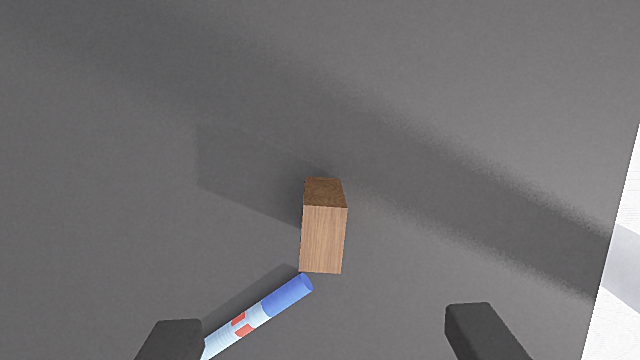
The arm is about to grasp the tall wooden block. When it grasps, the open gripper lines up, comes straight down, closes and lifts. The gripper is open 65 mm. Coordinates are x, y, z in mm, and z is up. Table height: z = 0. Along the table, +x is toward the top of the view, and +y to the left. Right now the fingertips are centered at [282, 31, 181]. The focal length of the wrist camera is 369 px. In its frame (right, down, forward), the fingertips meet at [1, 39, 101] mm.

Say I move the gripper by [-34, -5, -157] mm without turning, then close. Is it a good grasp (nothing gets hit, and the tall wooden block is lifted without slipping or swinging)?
Yes

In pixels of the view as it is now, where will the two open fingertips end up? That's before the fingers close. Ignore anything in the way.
[278, 221] and [369, 216]

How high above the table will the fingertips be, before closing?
23 mm
